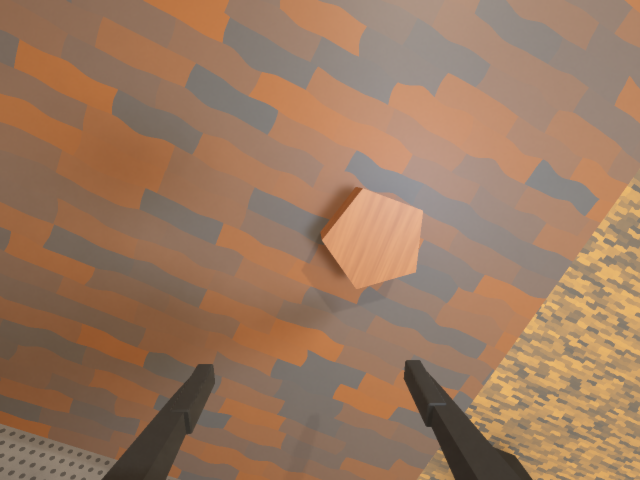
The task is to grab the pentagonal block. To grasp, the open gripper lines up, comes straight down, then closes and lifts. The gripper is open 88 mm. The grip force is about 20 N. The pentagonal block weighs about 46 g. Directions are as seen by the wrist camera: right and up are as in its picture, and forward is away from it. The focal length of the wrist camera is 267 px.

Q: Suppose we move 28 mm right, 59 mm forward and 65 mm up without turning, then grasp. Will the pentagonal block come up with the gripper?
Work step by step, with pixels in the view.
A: Open fingertips: [290, 235] and [417, 234]
Their height above the table: 14 mm
Way in: clear.
The fingers overlap it by 13 mm from their tips.
Width at the pads: 63 mm
Once gripped, the pads press on it head-on.
Weight: about 46 g
Center of mass: [371, 236], 3 mm horizontally from the middle of where it's gripped
The pads can hold that.
Answer: Yes

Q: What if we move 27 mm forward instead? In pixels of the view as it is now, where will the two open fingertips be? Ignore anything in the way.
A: [233, 349] and [389, 346]

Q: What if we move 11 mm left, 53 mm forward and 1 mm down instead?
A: [229, 334] and [362, 331]

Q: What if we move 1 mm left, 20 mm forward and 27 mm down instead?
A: [227, 405] and [391, 401]

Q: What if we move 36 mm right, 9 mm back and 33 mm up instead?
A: [292, 305] and [493, 303]
